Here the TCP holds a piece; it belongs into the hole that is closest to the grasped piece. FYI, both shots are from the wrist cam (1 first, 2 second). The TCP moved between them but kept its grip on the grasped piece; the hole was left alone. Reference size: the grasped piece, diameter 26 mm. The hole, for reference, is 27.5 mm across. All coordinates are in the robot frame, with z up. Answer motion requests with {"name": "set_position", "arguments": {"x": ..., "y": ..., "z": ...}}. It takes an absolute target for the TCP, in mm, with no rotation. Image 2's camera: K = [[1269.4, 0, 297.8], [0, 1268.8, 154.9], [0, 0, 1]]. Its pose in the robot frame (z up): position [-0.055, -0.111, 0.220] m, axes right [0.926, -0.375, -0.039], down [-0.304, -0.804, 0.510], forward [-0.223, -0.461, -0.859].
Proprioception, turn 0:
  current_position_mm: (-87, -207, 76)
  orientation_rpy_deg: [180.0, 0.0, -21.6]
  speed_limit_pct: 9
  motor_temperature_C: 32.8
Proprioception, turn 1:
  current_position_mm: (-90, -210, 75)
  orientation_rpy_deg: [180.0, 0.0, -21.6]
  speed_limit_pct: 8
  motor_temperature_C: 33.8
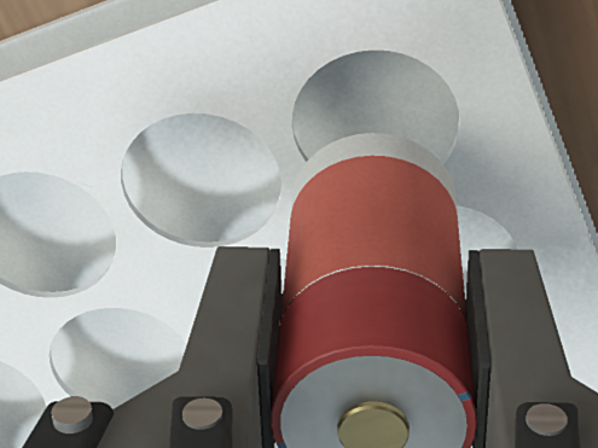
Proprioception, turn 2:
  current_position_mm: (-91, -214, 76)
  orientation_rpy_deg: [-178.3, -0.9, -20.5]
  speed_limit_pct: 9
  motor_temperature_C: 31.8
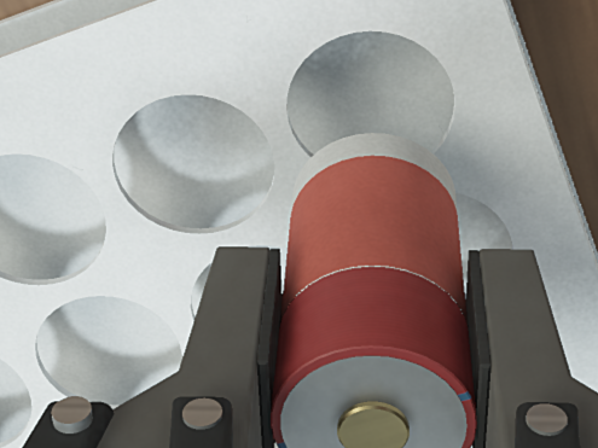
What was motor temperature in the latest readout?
31.8 C

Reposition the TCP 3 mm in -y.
{"name": "set_position", "arguments": {"x": -91, "y": -217, "z": 76}}
